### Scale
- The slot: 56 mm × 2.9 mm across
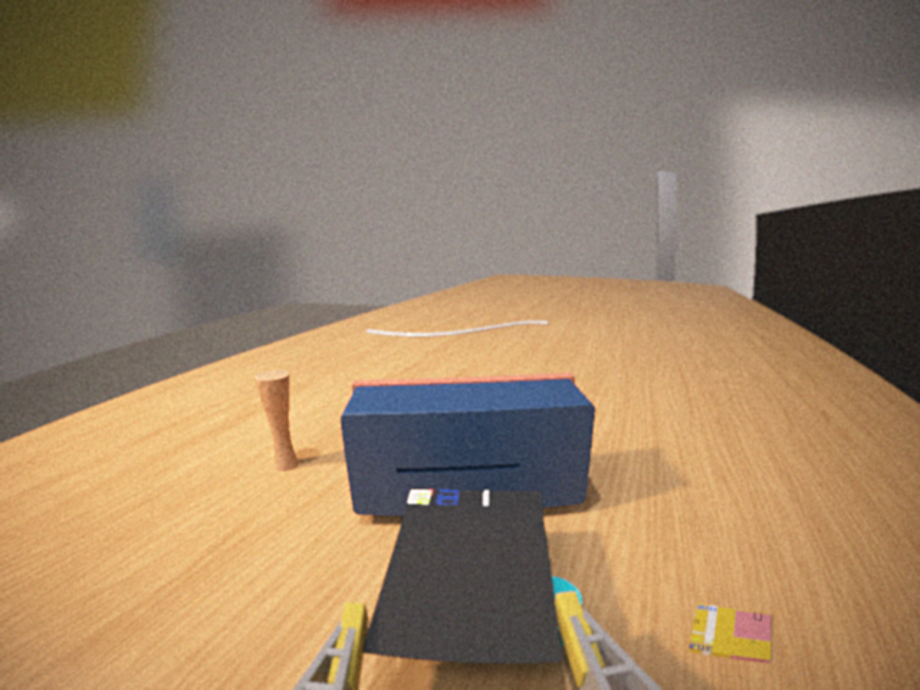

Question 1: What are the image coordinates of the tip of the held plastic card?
(475, 491)

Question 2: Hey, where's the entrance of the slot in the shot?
(457, 469)

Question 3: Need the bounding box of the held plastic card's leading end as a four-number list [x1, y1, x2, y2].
[415, 488, 536, 492]

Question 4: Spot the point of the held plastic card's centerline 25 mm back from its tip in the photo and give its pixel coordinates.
(472, 527)

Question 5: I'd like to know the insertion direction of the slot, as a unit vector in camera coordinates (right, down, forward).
[-0.05, -0.24, 0.97]

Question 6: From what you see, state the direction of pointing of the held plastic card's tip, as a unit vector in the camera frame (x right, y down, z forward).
[0.08, -0.26, 0.96]

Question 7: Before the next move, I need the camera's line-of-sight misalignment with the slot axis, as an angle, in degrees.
30

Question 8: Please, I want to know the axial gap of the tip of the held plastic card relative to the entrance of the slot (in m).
0.0161

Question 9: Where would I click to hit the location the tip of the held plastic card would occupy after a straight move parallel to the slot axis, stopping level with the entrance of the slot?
(472, 472)

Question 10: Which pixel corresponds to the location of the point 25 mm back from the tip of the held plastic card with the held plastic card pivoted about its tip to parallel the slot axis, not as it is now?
(481, 526)

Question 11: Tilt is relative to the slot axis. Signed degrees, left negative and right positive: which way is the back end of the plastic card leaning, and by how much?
-7°

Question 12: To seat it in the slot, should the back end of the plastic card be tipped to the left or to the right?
right

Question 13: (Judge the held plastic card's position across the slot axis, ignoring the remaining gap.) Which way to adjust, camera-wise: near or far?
Near.

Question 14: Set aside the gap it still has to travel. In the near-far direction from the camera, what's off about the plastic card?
It's too far from the camera.

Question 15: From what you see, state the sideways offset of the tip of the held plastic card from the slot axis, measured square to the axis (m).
0.0069
